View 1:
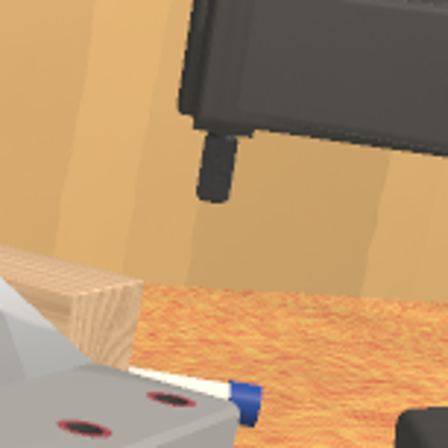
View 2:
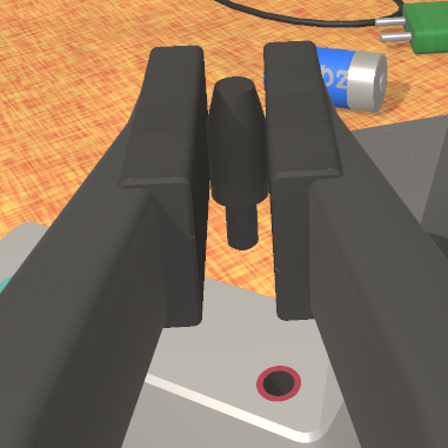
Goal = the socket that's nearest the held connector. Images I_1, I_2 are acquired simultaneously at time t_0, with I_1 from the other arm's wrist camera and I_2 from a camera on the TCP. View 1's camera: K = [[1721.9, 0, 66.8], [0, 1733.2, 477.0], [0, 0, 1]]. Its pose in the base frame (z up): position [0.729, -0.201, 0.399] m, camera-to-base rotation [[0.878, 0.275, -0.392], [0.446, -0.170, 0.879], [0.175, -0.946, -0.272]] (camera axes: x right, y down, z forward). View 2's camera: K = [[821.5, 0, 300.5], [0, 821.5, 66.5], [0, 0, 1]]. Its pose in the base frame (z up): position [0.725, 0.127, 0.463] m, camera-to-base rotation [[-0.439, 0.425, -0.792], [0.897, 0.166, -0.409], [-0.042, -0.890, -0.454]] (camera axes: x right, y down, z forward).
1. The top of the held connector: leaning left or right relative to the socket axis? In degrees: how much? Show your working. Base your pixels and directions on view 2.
Lower end at (243, 243)
30 mm back along its center line: (234, 92)
If it were straight, that would be at (229, 95)
The difference has a component of 5.6 px right
At about 6.23 px/mm, that's 5.6 / 6.23 = 0.9 mm
Its top leans asin(0.9 / 30) = 2° that way, so its lower end points left
Answer: Right, 2°

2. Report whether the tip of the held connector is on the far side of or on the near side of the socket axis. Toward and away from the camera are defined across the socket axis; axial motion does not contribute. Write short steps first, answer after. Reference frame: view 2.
View 2: lower end at (243, 243), socket at (278, 383)
View 1: lower end at (211, 201), socket at (171, 399)
Let g be the gap along the axis, d the offset away from view 2's camera, and s the offset to the right in view 2
s ≈ -4.4 mm
In view 2 it looks 23.5 mm out along the axis: 0.67 g + 0.74 d + 0.01 s = 23.5
In view 1 it looks 32.7 mm out along the axis: 0.98 g - 0.04 d + 0.21 s = 32.7
Solving: g = 34.3 mm, d = 0.7 mm
Answer: Far side

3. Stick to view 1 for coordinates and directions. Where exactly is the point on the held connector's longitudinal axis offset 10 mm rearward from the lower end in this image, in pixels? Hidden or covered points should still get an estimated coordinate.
(221, 139)

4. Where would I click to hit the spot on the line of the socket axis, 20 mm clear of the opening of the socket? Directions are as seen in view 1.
(193, 284)

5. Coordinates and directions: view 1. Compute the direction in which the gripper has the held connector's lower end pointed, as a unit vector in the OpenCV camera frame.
[-0.14, 0.96, 0.25]

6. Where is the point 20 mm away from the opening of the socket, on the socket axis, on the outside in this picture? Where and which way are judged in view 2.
(272, 305)

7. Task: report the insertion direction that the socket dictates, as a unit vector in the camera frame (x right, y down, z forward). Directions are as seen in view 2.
[0.04, 0.89, 0.45]

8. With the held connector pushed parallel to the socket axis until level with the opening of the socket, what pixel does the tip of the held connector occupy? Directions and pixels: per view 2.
(256, 383)

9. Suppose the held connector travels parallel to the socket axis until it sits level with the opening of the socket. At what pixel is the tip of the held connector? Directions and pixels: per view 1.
(171, 405)

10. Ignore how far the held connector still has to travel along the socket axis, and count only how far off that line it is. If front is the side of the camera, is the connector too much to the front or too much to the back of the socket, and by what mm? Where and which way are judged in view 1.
Too much to the front, 4.4 mm.

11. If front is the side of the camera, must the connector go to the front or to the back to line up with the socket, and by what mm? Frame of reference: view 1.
To the back, 4.4 mm.
